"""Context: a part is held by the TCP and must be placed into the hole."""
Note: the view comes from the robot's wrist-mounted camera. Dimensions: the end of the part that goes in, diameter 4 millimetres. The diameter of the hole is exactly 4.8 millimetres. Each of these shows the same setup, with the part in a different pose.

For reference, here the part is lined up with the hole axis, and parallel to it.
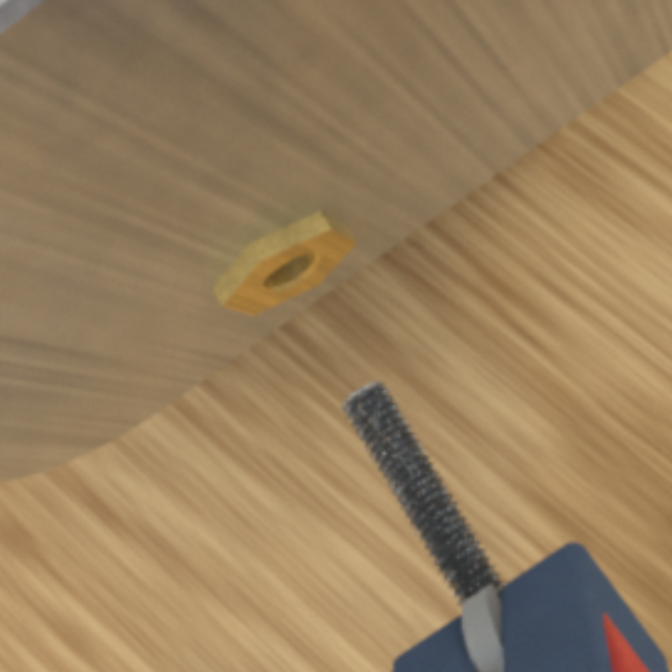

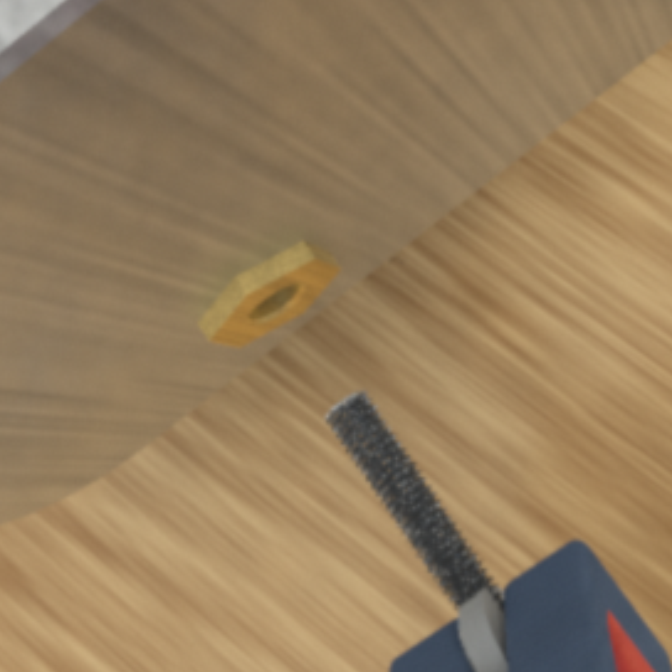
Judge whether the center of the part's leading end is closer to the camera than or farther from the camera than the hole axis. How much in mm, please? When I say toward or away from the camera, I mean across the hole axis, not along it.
0 mm

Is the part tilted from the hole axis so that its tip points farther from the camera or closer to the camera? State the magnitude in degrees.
0°

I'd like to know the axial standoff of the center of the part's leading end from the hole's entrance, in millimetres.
10

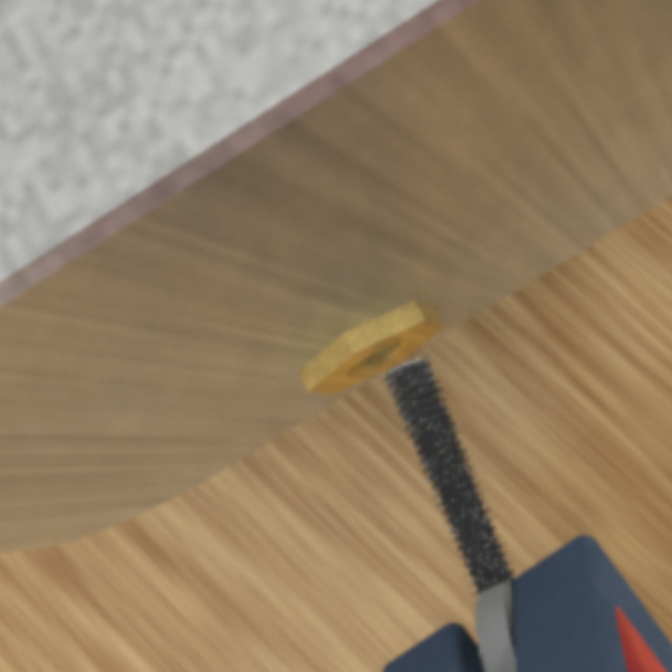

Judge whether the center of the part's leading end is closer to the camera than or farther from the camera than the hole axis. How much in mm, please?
2 mm closer

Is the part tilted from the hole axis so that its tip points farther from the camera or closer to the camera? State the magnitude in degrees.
3° closer

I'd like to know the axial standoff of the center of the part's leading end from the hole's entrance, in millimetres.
2

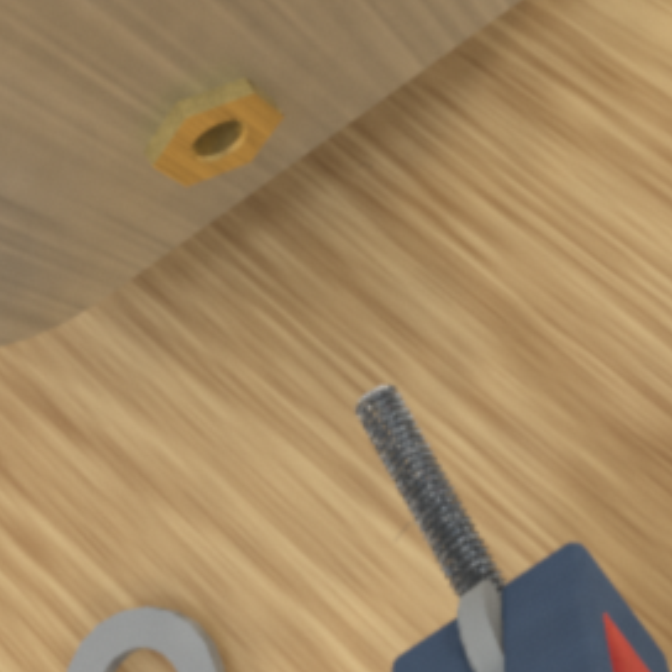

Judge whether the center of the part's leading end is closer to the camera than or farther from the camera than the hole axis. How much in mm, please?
3 mm farther

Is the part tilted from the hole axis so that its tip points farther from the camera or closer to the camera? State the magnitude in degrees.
5° farther

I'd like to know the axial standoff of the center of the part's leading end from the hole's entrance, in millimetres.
26

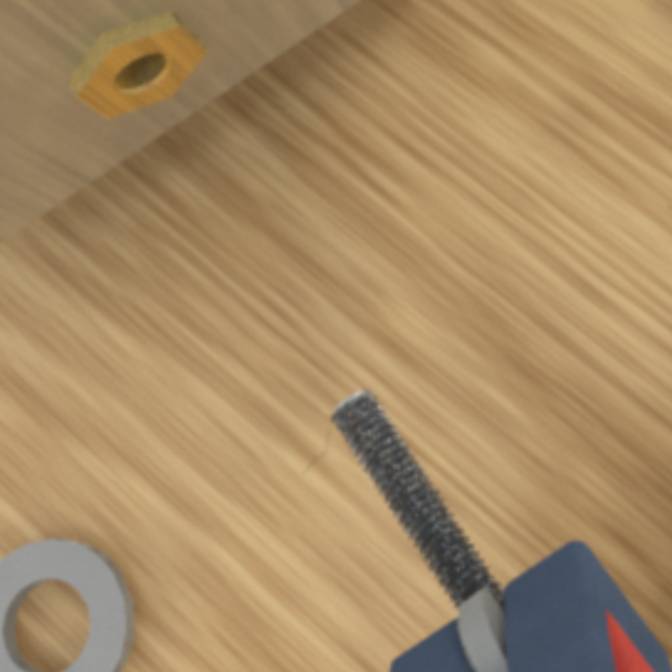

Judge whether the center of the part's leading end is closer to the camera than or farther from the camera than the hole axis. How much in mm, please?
1 mm closer

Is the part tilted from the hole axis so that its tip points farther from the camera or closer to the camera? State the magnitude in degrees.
1° farther

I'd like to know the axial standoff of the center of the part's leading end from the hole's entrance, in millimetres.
34

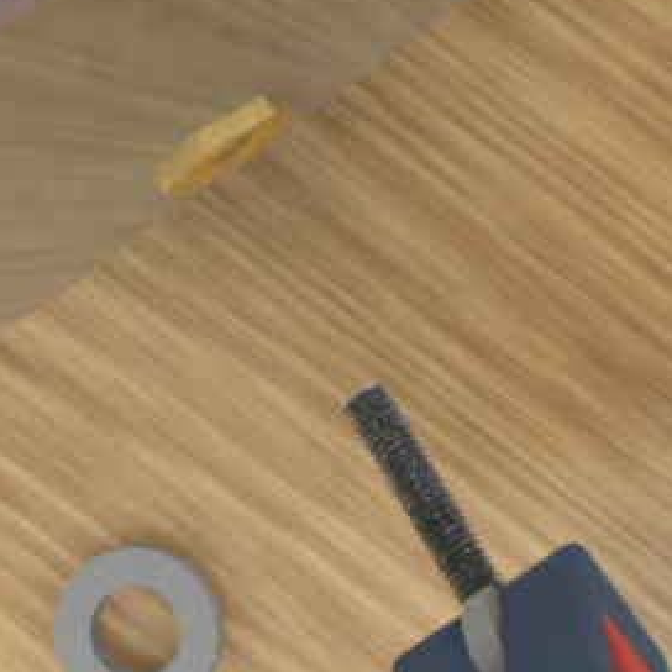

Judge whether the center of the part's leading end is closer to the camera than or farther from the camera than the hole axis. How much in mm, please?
1 mm farther

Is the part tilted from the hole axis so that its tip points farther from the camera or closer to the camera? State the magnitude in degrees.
14° farther

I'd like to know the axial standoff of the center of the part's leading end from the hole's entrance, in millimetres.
21

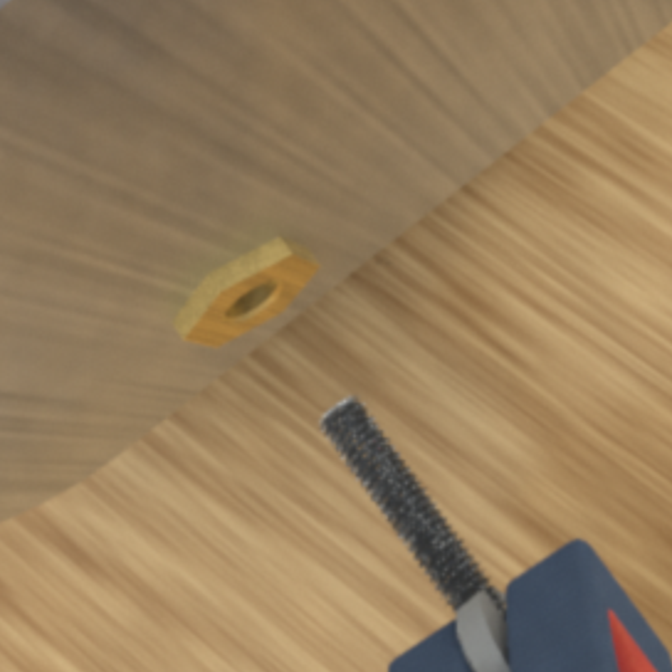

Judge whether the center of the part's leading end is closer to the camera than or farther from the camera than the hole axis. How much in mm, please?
3 mm farther

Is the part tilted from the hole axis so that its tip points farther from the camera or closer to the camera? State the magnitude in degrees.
1° closer

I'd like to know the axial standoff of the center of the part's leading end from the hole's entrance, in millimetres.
10

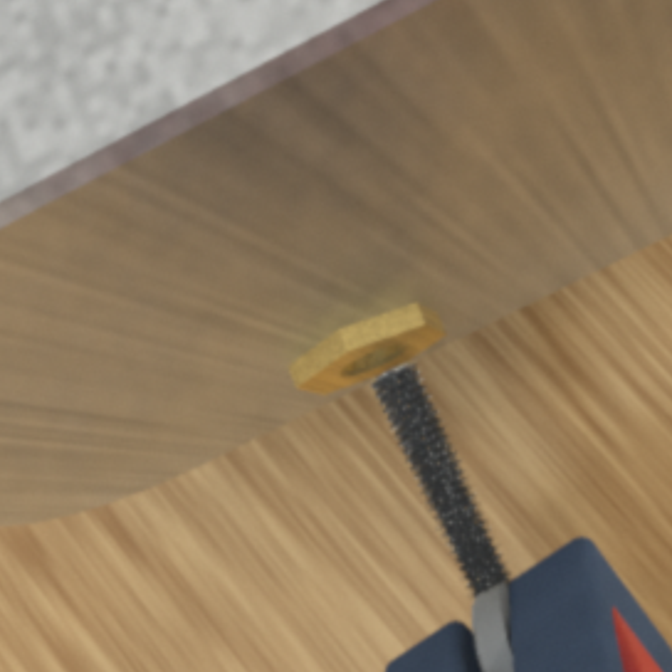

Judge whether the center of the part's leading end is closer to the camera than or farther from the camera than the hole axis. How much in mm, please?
3 mm farther

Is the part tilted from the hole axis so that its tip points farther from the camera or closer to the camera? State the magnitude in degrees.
4° closer

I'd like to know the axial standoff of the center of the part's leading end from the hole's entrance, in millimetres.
1
